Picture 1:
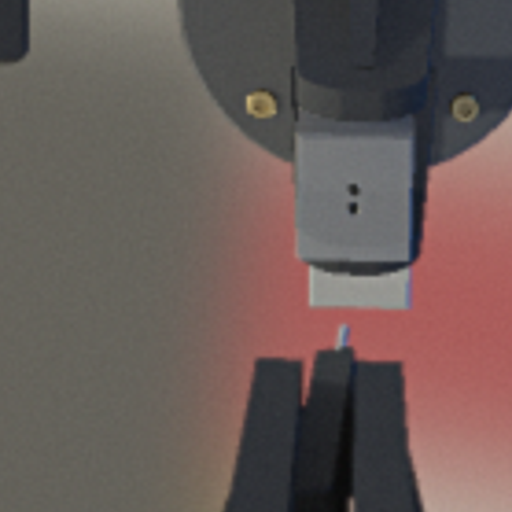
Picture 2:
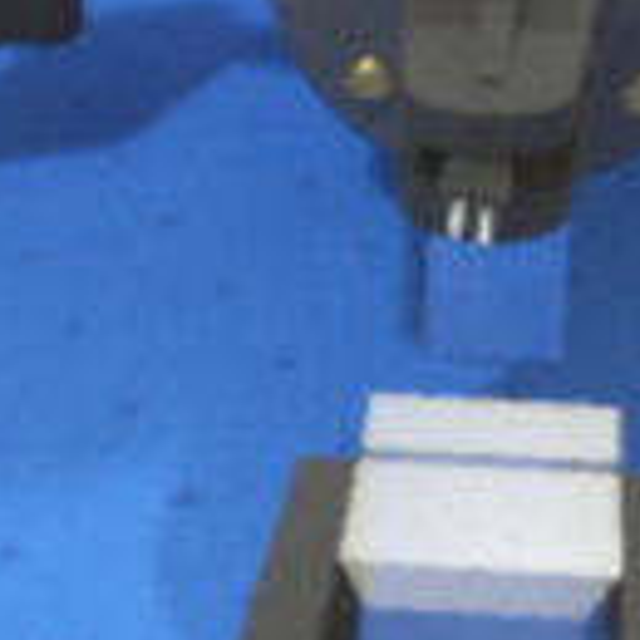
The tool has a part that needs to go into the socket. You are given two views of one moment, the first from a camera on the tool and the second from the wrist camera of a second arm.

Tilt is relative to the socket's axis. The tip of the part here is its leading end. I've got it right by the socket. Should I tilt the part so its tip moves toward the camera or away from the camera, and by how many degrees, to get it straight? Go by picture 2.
Tip toward the camera, 3.5°
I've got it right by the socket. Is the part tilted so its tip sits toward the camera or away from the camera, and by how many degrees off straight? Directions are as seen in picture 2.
Tip away from the camera, 3.5°
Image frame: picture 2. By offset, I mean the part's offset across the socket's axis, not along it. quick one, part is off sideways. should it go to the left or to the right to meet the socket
to the right
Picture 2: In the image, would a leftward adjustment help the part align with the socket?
No
